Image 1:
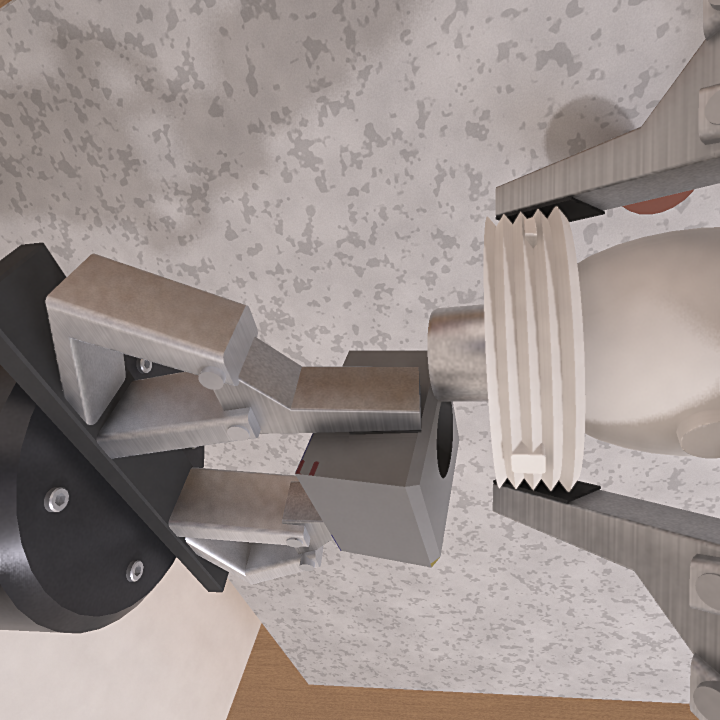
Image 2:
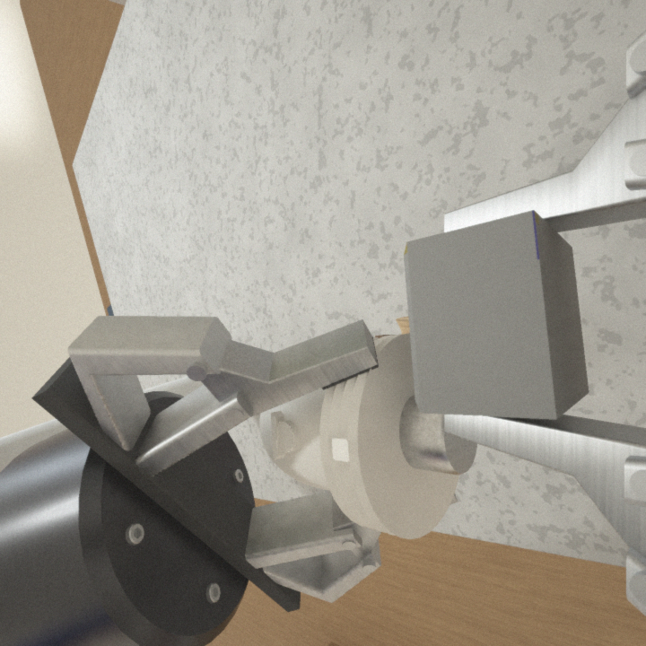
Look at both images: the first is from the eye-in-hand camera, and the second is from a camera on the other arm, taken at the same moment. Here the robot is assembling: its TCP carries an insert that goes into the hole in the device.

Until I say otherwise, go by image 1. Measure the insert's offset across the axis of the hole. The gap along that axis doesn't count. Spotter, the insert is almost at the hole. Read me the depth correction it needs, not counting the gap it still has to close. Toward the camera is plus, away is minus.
-16.4 mm
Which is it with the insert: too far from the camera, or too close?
Too close to the camera, 16.4 mm.
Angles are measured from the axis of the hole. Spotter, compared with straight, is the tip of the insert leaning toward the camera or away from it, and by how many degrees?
Toward the camera, 2°
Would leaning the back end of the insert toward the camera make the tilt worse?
No
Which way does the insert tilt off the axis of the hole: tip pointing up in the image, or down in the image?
down
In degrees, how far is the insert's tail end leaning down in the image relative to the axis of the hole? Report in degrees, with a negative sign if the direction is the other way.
-3
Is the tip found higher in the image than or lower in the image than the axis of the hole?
higher
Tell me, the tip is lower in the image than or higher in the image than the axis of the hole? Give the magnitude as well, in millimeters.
17.7 mm higher
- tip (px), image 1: (436, 355)
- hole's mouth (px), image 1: (445, 435)
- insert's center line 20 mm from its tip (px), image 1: (539, 350)
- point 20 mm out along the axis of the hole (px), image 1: (535, 441)
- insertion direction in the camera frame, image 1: [-0.93, -0.01, 0.37]
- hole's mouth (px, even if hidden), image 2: (452, 336)
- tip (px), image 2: (461, 433)
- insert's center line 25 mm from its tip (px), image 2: (378, 427)
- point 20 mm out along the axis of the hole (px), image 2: (382, 342)
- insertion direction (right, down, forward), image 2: [0.76, -0.10, -0.64]
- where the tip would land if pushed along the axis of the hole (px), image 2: (464, 434)
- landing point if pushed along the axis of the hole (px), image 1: (432, 355)
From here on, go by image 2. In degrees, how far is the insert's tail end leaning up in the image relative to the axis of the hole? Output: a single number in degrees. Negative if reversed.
0
